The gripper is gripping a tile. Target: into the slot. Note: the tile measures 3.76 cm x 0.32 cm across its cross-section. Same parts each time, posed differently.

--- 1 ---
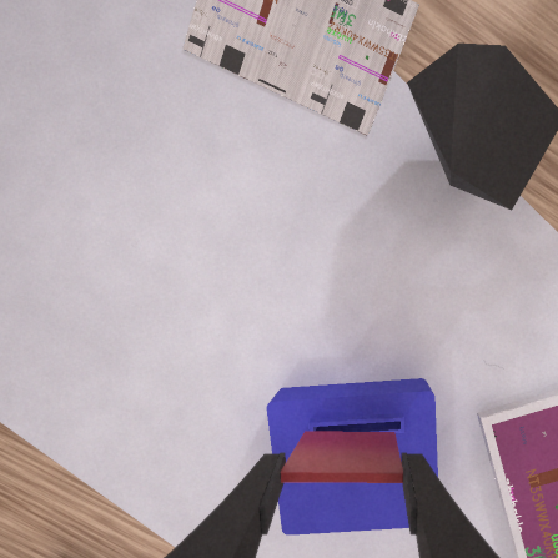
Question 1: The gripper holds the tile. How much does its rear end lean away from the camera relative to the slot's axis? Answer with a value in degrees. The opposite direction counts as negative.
-5
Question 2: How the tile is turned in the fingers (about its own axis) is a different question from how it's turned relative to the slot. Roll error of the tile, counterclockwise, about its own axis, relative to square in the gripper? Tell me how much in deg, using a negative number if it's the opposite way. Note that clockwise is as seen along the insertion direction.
0
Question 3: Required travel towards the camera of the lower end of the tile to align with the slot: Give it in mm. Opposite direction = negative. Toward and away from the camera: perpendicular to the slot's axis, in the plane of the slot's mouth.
0.3
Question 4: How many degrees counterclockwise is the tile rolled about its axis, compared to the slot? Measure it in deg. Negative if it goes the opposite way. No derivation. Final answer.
-4
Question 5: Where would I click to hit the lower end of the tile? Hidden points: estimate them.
(349, 435)

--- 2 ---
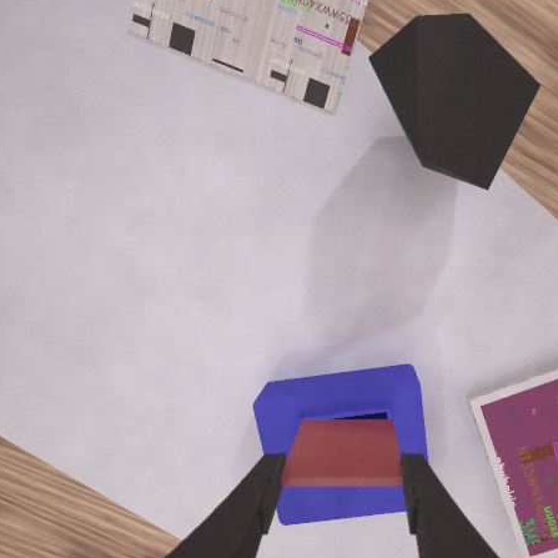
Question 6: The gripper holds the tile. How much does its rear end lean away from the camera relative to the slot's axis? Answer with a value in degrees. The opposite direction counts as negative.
-3
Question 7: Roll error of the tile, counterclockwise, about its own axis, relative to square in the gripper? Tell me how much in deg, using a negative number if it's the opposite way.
0
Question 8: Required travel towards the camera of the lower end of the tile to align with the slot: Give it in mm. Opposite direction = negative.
-3.3
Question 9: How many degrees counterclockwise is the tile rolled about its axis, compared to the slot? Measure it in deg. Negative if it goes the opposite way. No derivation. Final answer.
-8
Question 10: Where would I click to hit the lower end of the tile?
(348, 423)

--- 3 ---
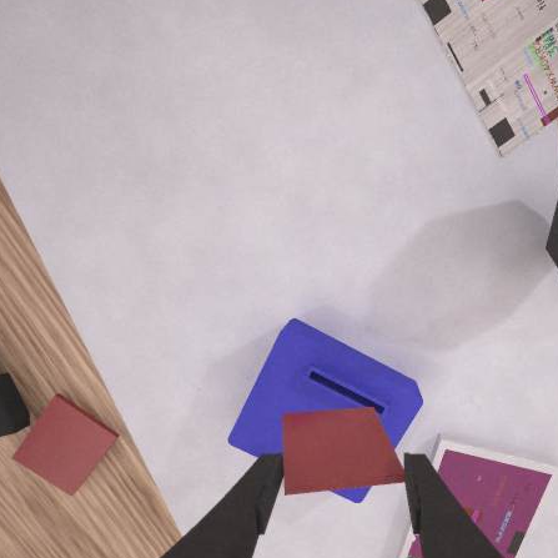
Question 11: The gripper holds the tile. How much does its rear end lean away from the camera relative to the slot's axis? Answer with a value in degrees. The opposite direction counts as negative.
3
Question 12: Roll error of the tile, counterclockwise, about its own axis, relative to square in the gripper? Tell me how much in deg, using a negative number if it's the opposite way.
0
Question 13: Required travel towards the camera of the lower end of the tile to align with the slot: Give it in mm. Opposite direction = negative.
1.5
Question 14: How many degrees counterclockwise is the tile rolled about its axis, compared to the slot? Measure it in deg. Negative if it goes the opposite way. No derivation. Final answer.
28
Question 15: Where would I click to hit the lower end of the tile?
(328, 413)

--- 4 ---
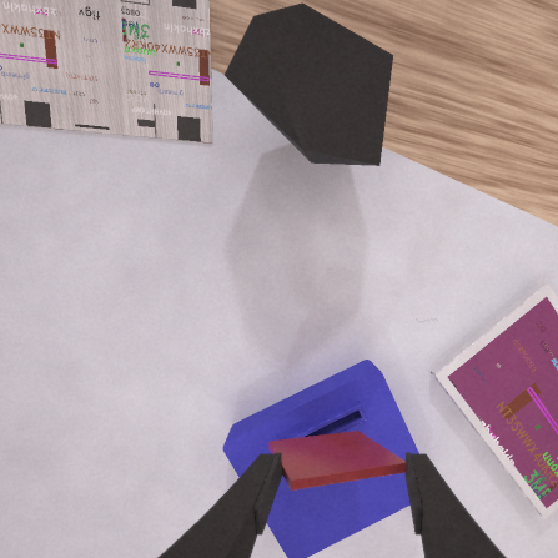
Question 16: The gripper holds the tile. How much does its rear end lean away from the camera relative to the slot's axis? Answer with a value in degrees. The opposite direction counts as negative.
-6
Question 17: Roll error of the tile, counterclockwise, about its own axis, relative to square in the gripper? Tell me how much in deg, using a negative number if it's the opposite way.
2
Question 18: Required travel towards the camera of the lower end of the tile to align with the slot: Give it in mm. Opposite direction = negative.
0.7
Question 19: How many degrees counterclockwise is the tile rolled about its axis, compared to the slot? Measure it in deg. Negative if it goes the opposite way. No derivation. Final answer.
-24
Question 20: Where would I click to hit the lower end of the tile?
(315, 439)

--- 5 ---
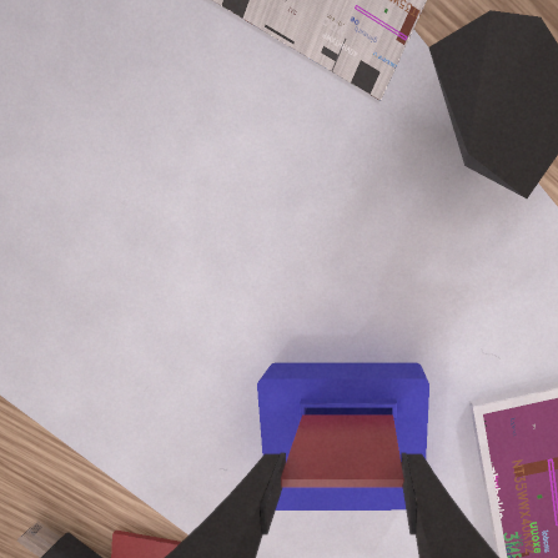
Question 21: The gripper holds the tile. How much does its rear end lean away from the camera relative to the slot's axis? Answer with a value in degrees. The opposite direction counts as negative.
0
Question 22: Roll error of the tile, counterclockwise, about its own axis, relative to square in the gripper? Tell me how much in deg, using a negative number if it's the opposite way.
0
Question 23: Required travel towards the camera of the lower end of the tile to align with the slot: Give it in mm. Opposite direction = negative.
0.0
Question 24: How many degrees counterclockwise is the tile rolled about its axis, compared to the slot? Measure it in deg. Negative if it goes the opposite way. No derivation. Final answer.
0
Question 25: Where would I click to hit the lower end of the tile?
(347, 418)

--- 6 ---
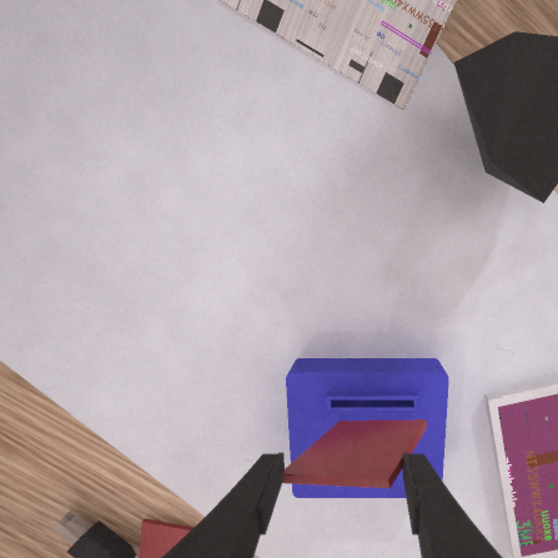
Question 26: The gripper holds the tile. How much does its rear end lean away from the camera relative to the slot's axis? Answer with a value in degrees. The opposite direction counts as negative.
-4
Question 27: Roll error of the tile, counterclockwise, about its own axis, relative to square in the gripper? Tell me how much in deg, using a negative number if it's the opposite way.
9
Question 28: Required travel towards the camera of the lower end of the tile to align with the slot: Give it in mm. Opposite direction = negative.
0.8
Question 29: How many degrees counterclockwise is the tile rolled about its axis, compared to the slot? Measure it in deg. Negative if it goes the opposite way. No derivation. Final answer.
9
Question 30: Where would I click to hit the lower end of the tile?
(382, 423)

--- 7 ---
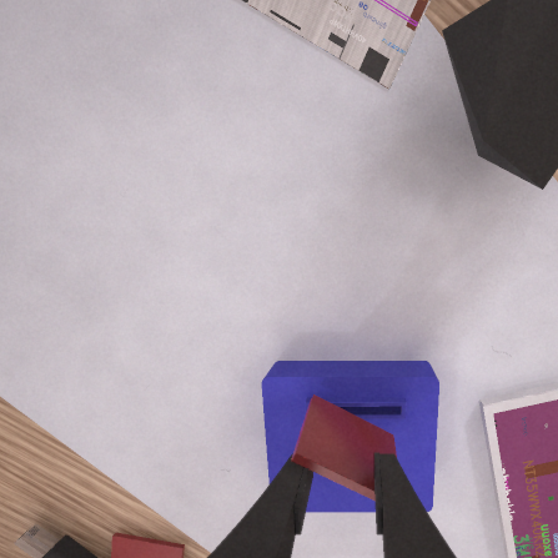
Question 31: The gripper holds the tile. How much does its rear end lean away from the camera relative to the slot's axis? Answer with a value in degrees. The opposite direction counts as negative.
1
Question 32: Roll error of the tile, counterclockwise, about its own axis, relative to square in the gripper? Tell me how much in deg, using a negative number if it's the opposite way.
-29
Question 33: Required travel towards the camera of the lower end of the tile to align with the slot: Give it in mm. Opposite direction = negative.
2.4
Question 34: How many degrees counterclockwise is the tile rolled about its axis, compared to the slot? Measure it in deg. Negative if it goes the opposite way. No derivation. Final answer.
-29
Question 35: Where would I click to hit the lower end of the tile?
(352, 417)
